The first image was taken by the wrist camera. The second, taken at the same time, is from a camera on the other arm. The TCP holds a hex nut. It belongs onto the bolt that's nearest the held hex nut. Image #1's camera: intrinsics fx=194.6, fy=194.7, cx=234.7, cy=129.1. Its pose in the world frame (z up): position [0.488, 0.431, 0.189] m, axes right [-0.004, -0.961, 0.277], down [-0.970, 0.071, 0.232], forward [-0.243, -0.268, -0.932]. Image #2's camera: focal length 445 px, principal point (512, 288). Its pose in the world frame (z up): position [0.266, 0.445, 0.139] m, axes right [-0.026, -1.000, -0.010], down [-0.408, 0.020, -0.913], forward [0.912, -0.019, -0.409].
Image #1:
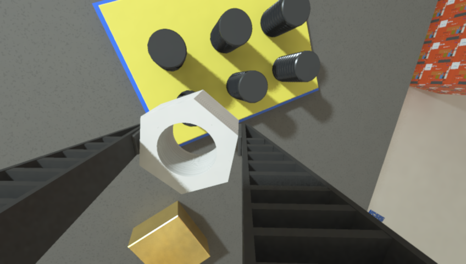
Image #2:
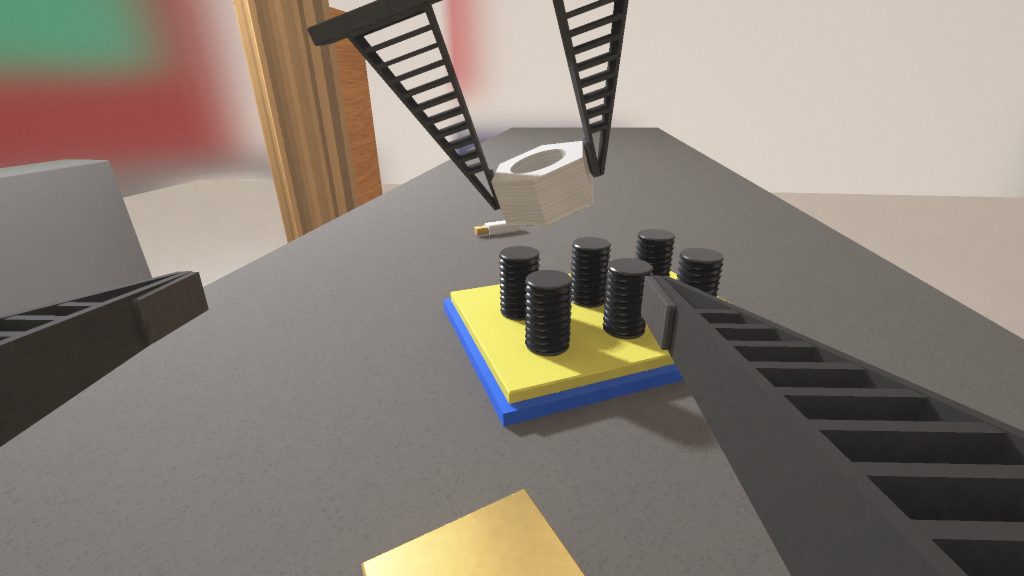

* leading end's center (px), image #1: (197, 132)

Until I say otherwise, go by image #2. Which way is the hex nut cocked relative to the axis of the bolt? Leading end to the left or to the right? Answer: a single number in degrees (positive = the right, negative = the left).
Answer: 17

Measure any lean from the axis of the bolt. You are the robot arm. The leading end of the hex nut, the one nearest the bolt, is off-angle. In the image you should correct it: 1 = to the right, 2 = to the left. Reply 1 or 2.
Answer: 2
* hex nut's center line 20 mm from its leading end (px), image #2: (538, 161)
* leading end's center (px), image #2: (550, 204)
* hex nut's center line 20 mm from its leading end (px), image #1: (187, 150)
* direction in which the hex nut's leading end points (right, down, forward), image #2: [0.31, 0.81, 0.50]

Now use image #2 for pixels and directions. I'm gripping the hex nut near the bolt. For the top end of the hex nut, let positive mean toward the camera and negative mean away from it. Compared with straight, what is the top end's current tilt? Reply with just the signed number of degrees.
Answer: 9

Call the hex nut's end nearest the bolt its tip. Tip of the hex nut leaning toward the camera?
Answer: No
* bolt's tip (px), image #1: (192, 110)

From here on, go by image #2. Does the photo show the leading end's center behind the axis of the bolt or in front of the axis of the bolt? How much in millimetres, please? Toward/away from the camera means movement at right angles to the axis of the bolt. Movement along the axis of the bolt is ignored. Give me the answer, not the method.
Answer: in front, 6.1 mm
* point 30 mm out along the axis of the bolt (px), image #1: (196, 117)
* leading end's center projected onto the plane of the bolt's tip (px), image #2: (548, 282)
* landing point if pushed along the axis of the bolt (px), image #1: (191, 118)
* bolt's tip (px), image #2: (549, 277)
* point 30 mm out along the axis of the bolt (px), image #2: (550, 218)

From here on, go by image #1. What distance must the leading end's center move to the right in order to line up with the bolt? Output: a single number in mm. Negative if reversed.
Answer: 0.9

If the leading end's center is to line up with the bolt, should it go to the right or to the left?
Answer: right
